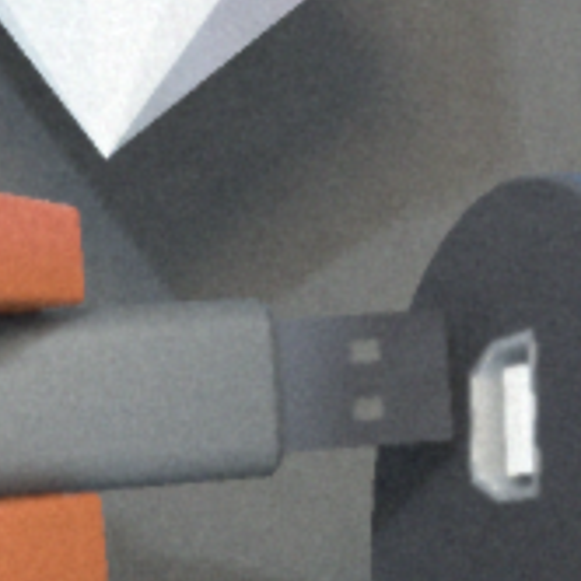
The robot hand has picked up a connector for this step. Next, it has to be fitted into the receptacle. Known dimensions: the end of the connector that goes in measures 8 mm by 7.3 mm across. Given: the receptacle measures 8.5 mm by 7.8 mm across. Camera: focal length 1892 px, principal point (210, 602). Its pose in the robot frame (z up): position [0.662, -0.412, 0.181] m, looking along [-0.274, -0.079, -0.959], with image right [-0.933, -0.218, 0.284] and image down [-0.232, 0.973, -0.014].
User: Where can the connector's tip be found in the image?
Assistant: (426, 376)
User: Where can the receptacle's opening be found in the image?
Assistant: (501, 420)
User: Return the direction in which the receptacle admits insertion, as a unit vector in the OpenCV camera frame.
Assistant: [0.96, -0.03, 0.28]
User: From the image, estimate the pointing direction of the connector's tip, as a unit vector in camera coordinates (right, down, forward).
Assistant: [0.94, -0.10, 0.32]
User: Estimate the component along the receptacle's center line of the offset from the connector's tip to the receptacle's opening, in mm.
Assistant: 2 mm
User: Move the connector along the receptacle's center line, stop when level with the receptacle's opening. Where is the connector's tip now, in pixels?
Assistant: (448, 376)
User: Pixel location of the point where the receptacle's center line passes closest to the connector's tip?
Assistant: (478, 420)
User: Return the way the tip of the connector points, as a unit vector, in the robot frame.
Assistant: [-0.94, -0.33, -0.03]
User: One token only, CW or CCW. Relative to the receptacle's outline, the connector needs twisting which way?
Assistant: CCW
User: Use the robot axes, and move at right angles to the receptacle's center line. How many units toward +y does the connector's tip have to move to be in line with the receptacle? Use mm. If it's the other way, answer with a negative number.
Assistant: +4
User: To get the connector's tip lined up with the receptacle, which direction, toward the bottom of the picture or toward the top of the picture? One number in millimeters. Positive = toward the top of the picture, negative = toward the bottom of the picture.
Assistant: -3
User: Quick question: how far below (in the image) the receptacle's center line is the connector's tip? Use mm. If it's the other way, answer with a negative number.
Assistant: -3
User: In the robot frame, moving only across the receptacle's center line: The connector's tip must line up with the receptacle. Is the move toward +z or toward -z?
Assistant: +z
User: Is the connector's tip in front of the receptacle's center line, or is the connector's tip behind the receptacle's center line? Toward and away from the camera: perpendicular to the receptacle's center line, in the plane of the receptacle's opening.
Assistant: behind
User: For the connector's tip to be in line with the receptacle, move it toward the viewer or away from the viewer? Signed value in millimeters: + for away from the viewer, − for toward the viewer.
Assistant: -8
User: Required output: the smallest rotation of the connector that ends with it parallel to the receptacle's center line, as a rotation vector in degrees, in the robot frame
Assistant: [0, 2, -4]
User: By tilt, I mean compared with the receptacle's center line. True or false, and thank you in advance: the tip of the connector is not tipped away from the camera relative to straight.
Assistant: False
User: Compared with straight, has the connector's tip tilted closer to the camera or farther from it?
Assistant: Farther from the camera.
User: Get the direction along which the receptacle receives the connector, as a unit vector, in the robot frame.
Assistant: [-0.97, -0.26, 0.00]
